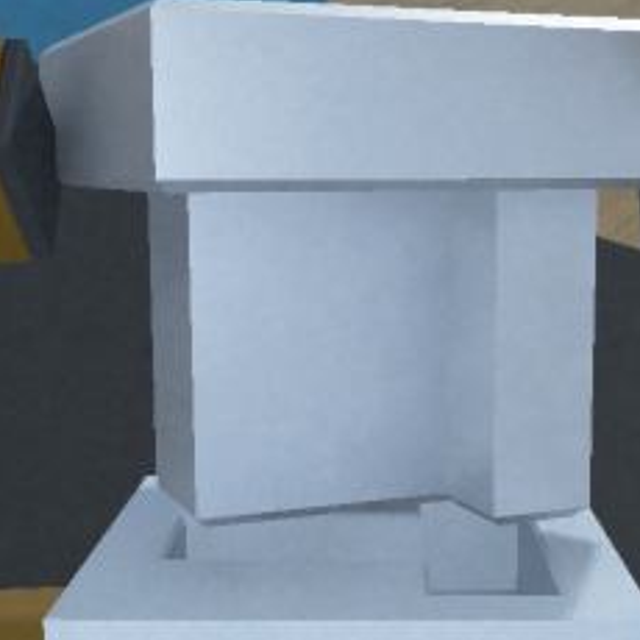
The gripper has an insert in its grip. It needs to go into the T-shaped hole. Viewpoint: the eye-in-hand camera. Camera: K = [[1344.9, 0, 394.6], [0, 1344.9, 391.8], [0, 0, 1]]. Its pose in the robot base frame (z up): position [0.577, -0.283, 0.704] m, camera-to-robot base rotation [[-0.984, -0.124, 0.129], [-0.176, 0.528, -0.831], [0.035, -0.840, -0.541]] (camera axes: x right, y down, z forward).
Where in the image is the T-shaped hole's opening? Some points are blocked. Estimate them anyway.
(356, 535)
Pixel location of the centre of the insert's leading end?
(346, 495)
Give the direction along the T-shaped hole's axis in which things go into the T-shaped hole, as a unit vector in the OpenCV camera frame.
[-0.01, 0.99, 0.17]
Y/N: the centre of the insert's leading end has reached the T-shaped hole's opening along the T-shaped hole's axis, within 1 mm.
No
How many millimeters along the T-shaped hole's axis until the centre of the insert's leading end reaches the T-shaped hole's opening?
4 mm
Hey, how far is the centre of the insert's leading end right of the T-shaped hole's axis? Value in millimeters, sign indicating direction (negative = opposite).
-1
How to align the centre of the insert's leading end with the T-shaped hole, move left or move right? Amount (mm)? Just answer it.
Right, 1 mm
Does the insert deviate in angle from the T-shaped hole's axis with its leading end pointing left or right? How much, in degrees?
0°
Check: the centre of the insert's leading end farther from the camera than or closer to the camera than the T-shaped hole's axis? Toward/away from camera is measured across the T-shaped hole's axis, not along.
Farther
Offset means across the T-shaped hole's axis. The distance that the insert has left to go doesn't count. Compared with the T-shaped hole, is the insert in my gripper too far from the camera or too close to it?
It's too far from the camera.
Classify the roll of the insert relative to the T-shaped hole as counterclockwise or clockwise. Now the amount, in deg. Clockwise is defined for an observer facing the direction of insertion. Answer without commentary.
Counterclockwise, 23°
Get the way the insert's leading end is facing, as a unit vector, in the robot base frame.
[-0.10, 0.38, -0.92]
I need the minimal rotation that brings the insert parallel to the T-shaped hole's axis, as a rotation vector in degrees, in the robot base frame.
[0, 0, 0]
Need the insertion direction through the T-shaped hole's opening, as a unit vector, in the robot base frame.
[-0.09, 0.38, -0.92]
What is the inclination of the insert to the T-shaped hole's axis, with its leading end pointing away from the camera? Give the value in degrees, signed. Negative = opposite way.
0
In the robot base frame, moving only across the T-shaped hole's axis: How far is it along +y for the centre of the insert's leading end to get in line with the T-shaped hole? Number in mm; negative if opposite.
2
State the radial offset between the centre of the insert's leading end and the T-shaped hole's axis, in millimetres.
2 mm
